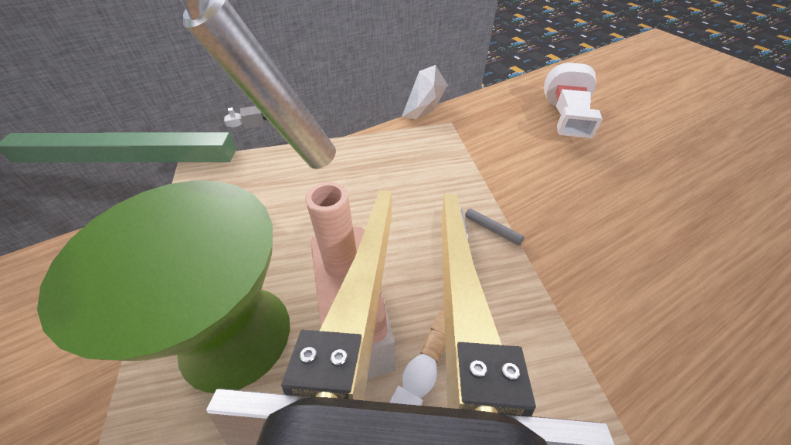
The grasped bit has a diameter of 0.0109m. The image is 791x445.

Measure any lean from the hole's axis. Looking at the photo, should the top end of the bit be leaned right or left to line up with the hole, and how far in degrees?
Right, 21°
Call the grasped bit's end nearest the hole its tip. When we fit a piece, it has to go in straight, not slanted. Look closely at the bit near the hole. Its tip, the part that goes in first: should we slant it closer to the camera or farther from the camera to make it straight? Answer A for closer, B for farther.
A
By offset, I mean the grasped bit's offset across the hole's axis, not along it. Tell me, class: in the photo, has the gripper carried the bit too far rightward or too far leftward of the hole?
It has carried it too far rightward.
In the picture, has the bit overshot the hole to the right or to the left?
It has overshot to the right.
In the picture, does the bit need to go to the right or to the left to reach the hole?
It needs to go to the left.
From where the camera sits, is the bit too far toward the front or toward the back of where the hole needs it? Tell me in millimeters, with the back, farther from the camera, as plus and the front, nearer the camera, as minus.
-4 mm
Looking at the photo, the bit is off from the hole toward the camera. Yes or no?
Yes
